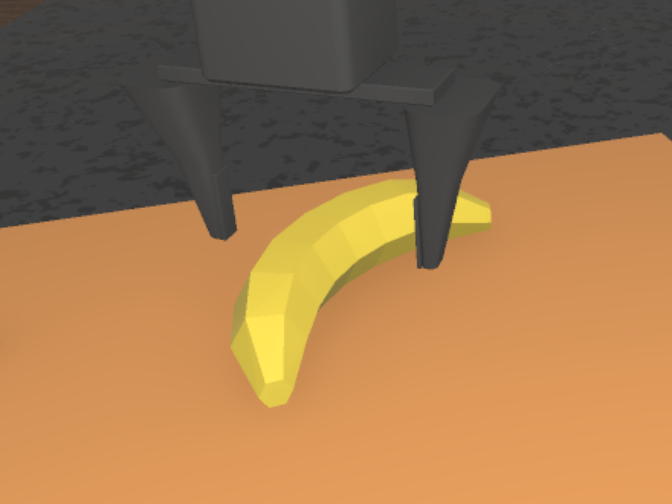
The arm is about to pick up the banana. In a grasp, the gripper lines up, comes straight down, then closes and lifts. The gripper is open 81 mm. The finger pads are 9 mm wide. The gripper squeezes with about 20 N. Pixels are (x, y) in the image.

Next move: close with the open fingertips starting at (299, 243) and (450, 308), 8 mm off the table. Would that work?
Yes
